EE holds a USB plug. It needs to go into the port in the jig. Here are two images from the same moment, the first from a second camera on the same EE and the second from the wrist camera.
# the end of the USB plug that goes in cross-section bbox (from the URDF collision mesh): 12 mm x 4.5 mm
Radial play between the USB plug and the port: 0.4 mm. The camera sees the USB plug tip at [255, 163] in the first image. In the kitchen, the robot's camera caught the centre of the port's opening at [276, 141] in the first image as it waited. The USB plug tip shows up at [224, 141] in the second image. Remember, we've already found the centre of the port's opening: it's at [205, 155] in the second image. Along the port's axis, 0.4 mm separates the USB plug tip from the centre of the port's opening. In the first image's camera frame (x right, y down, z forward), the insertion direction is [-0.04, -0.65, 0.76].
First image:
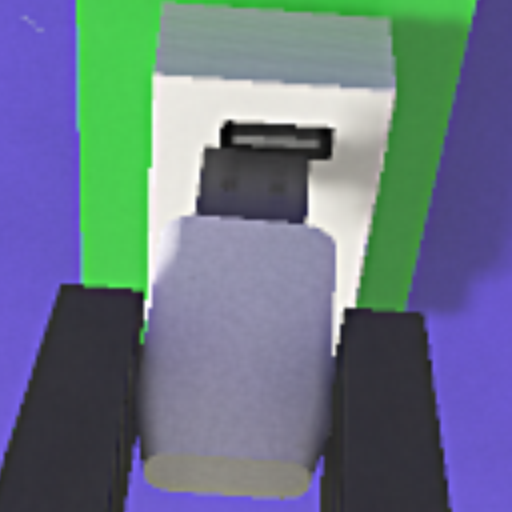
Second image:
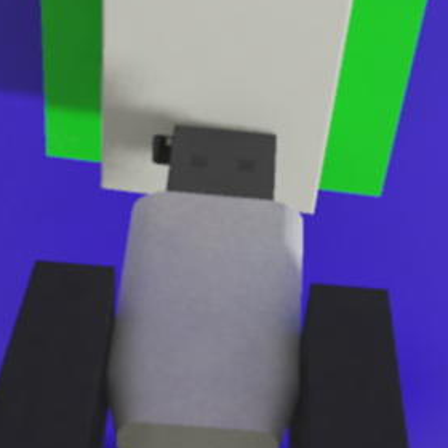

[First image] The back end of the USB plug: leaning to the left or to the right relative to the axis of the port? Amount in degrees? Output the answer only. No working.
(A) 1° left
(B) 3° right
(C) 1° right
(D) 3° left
D
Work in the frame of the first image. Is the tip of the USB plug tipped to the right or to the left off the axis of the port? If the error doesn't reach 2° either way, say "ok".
Right
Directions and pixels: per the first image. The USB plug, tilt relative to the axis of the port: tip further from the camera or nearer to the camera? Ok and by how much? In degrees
1° nearer
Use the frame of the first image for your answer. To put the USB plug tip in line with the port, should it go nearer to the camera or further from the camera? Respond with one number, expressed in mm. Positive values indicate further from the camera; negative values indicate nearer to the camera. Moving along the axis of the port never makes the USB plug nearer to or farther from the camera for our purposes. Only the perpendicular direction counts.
-3
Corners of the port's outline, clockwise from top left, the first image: [221, 120], [335, 127], [330, 161], [218, 154]
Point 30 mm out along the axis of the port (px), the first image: [275, 356]
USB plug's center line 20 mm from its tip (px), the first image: [243, 301]
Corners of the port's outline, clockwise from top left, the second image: [152, 133], [260, 147], [256, 176], [151, 163]
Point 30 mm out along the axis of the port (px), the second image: [169, 369]
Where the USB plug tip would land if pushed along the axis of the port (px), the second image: [225, 138]
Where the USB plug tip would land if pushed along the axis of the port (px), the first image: [255, 160]
